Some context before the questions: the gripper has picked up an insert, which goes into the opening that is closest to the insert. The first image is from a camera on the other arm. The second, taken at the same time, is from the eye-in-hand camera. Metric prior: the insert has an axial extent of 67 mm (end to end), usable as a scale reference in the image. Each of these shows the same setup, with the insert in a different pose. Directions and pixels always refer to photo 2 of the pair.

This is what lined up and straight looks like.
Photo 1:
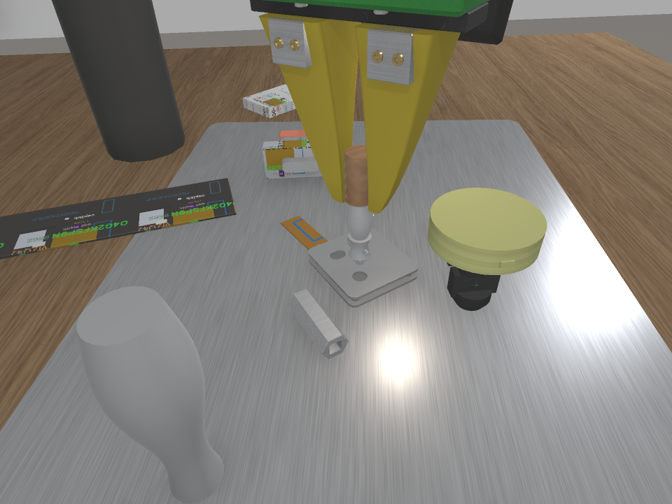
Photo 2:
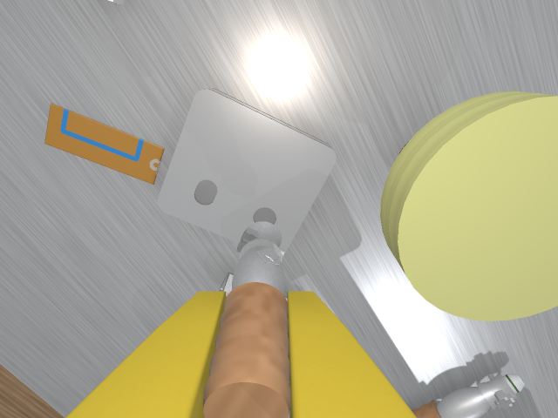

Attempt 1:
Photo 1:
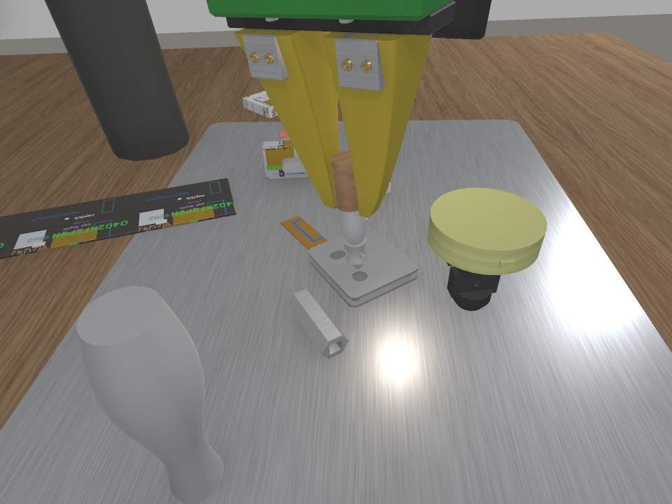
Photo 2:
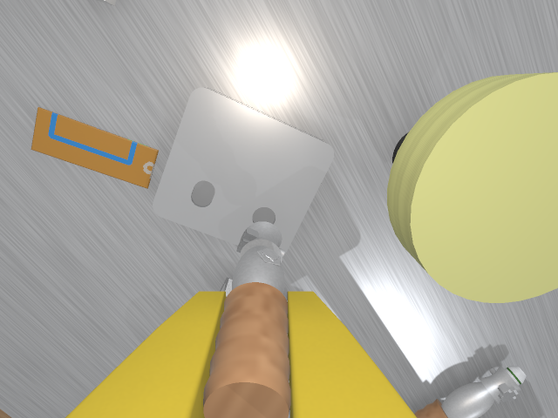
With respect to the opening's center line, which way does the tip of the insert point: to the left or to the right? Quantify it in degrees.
right, 4°

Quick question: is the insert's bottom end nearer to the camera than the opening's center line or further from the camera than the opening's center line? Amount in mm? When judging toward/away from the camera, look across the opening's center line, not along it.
further, 1.3 mm

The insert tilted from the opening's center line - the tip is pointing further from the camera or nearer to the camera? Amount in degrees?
nearer, 3°

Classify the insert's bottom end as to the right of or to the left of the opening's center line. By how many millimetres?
left, 0.4 mm

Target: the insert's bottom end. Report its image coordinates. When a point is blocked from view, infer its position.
(263, 230)

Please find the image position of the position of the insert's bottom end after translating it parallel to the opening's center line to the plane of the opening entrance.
(263, 221)

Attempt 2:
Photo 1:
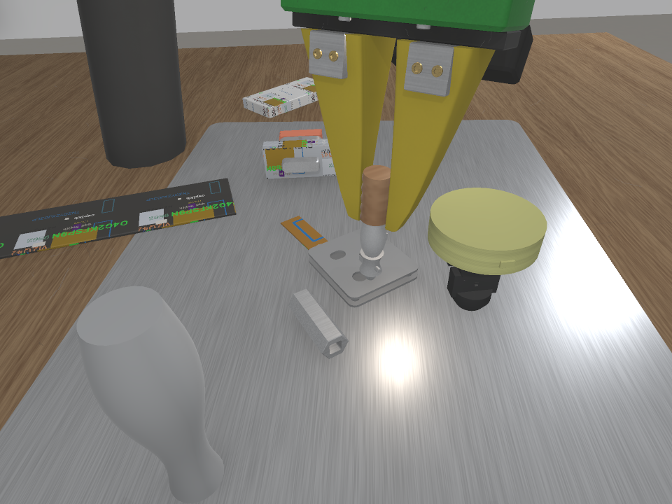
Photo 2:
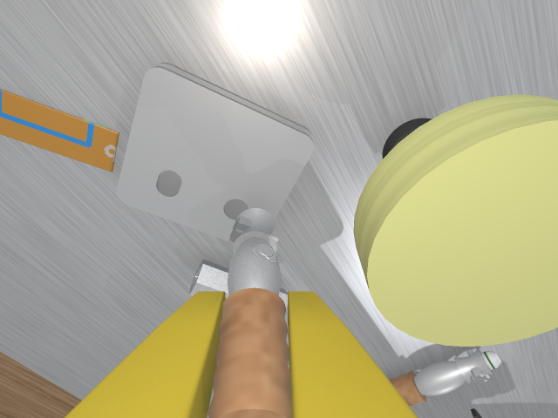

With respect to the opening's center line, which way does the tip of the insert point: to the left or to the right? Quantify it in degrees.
left, 3°

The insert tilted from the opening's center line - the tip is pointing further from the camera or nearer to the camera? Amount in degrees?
further, 1°

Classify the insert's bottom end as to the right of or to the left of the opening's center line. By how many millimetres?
right, 6.8 mm

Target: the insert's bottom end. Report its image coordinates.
(255, 214)

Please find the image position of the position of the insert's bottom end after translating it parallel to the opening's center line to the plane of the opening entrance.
(256, 210)
